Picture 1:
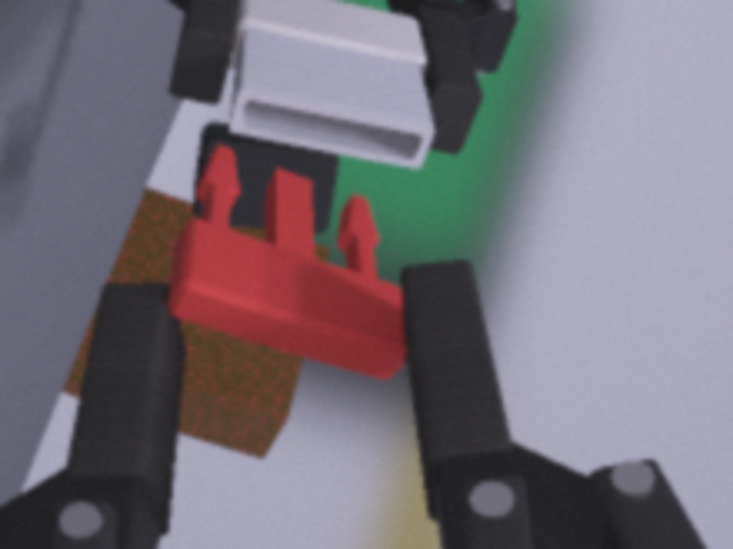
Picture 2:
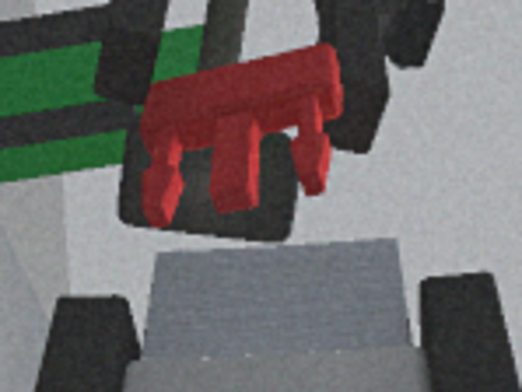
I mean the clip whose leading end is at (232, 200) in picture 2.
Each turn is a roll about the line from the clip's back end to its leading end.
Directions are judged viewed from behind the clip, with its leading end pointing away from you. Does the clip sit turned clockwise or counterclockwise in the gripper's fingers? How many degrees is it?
clockwise, 30 degrees
